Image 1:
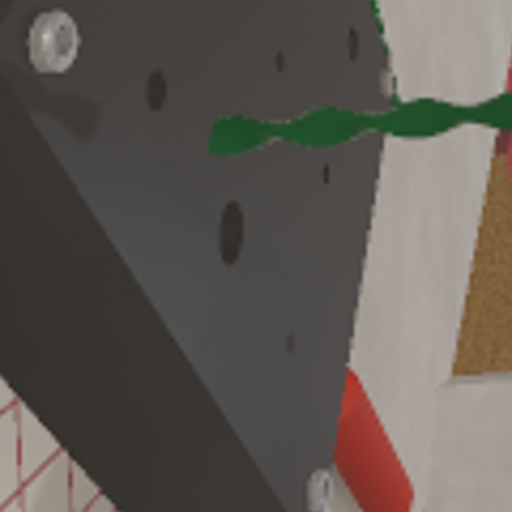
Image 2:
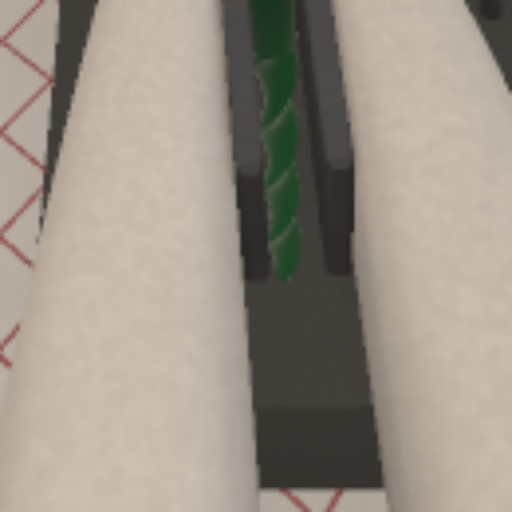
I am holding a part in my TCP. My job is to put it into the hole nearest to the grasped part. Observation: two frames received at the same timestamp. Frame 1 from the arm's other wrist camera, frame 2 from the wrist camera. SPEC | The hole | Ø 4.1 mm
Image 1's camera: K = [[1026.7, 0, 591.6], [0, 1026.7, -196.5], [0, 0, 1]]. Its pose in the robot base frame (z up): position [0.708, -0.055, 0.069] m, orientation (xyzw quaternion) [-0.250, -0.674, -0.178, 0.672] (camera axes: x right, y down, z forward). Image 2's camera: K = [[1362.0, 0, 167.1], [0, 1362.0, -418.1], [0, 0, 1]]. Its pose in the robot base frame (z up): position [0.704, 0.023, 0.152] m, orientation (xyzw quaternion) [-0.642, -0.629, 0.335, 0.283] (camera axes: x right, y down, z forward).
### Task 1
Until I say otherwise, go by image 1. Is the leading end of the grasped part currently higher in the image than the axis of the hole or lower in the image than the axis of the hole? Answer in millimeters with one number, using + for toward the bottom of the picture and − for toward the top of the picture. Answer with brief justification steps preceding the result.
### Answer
Leading end at (214, 136), hole at (156, 90)
Gap along the axis ≈ 7.3 mm
Pushed straight in, it lands at (139, 142)
Its miss has a component of 51.2 px toward the bottom of the picture
Scale that way ≈ 10.68 px/mm
Offset = 51.2 / 10.68 = 4.8 mm
Answer: +4.8
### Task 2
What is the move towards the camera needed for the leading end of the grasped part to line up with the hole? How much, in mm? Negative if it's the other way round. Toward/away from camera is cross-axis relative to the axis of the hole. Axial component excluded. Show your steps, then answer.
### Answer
Image 1: leading end at (214, 136), hole at (156, 90)
Image 2: leading end at (282, 262), hole at (275, 238)
Let g be the gap along the axis, d the offset away from image 1's camera, and s the offset downward in image 1
s ≈ 4.8 mm
In image 1 it looks 5.1 mm out along the axis: 0.9 g + 0.43 d - 0.01 s = 5.1
In image 2 it looks 0.5 mm across the axis (right is positive): 0.77 d + 0.64 s = 0.5
Solving: g = 7.3 mm, d = -3.3 mm
Answer: -3.3
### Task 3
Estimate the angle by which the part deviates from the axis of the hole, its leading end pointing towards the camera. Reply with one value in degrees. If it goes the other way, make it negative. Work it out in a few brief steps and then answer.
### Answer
If it were straight, the part would be seen about 67° from end-on
It's seen about 67° from end-on
Its back end leans 67 - 67 = 0°
Answer: 0
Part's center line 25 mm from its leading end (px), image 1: (475, 113)
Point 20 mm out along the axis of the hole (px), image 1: (354, 72)
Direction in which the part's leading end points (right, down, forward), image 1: [-0.99, 0.10, 0.03]
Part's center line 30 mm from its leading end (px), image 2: (273, 76)
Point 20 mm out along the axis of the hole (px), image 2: (269, 127)
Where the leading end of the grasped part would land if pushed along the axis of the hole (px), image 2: (283, 300)
